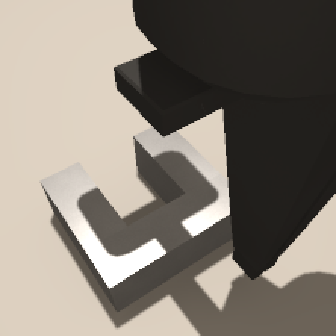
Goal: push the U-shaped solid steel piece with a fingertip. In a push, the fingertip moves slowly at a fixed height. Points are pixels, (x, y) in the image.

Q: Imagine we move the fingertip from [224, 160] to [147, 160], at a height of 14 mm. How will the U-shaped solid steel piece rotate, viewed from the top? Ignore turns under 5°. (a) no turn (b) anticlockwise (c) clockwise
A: b
